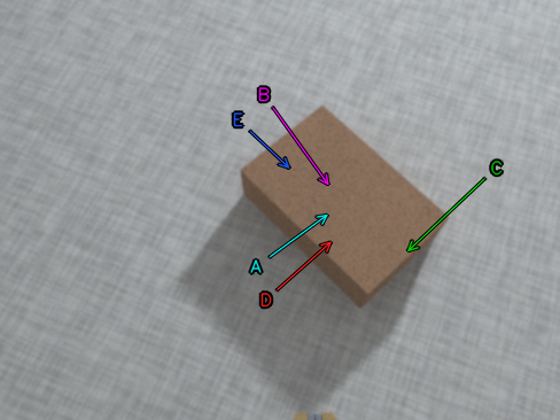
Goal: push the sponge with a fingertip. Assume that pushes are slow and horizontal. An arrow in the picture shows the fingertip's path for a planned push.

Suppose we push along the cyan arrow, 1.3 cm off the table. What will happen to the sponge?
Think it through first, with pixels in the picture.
The push goes from (269, 256) to (326, 215).
In the picture, it goes mostly right.
The center of mass is at (340, 204).
The push's line passes through the center of mass.
Pushing right, through the center of mass, slides it with almost no turn.
Answer: It slides along with almost no turn.
